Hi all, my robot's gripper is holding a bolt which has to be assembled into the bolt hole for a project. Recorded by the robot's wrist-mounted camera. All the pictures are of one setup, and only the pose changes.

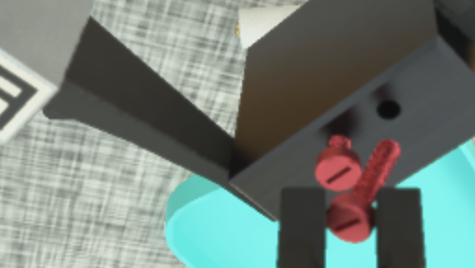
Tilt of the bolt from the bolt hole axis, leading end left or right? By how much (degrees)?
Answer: right, 19 degrees
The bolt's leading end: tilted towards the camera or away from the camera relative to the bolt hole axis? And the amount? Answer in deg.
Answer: away, 4 degrees
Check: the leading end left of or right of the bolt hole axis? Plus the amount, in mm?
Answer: left, 0.3 mm
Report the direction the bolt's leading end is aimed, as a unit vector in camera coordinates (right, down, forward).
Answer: [0.35, -0.59, 0.73]

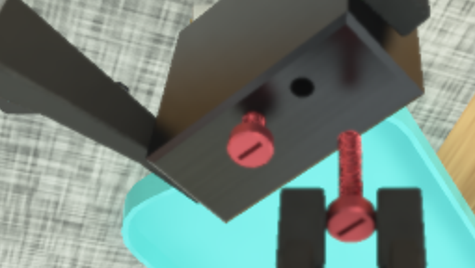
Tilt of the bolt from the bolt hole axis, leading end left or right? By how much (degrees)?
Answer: left, 1 degree
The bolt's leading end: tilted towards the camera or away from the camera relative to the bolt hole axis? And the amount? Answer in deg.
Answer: towards, 2 degrees
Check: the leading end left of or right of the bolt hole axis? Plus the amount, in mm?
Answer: right, 8.2 mm
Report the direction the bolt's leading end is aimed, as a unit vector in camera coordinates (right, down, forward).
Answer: [0.00, -0.68, 0.73]
